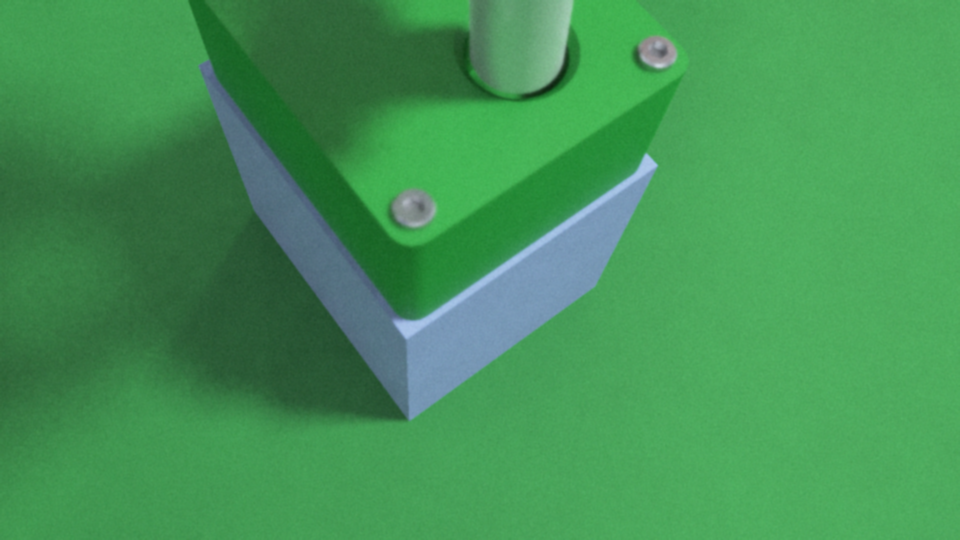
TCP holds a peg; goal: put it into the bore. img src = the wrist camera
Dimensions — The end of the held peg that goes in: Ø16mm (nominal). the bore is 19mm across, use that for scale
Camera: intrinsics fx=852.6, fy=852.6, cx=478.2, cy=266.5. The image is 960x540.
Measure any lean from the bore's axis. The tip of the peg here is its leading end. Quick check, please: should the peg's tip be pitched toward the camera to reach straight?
Yes
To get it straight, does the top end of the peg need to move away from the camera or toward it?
Away
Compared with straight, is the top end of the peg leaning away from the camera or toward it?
Toward
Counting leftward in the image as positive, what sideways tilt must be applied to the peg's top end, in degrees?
-3°
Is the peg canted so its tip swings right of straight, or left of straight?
Right
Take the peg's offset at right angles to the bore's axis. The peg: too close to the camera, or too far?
Too close
